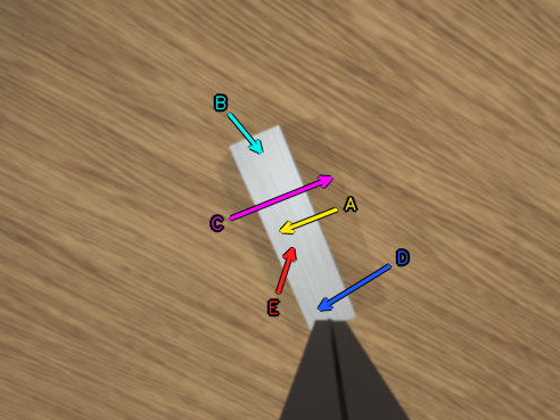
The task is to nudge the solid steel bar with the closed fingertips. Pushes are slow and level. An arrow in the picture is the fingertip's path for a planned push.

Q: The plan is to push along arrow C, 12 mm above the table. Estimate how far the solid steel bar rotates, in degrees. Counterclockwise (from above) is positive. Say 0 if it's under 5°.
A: -44
